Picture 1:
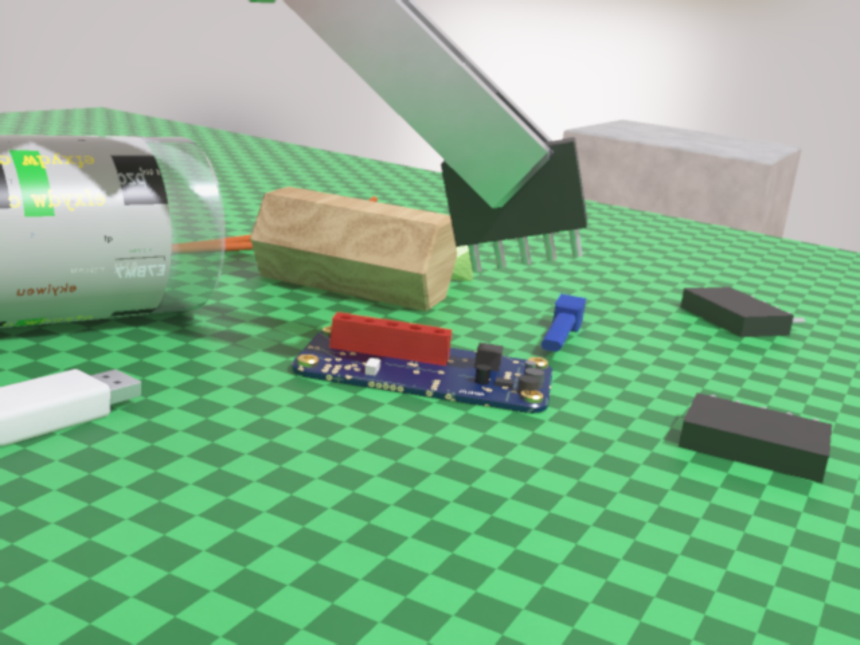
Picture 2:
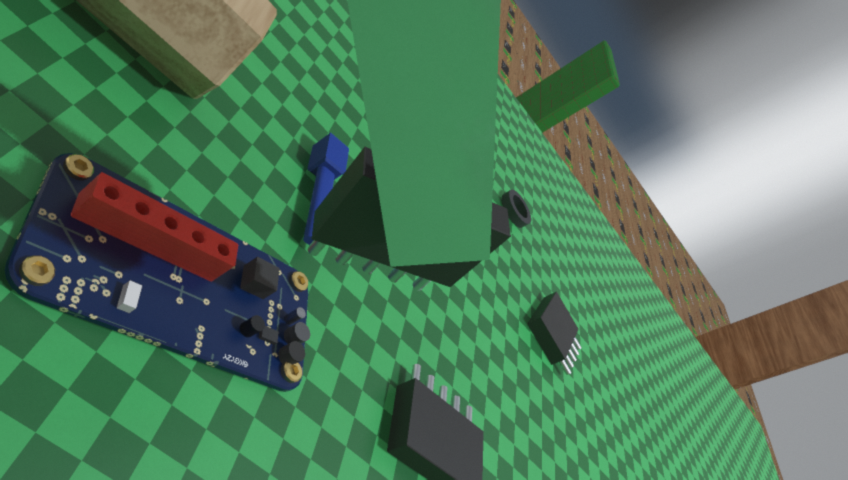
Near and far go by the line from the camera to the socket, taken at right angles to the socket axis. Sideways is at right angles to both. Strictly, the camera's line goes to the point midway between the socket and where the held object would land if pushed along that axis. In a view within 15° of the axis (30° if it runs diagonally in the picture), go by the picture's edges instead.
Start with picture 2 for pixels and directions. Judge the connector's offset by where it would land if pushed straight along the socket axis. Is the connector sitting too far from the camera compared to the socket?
Yes

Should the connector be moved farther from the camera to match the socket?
No

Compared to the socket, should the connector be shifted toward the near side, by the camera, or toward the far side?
Toward the near side, 18.6 mm.

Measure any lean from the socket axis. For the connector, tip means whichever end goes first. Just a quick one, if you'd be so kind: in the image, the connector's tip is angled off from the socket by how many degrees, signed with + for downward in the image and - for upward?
+13°

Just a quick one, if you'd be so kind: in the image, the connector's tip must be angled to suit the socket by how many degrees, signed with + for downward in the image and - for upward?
-13°

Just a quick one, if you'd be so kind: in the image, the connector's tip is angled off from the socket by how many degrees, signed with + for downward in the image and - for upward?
+13°

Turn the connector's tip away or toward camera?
toward

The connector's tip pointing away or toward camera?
away

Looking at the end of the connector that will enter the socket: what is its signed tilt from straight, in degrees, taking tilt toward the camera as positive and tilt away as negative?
-12°

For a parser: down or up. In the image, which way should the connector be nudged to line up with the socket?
up

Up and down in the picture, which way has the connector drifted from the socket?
Down

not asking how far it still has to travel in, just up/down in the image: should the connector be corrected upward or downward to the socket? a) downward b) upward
b
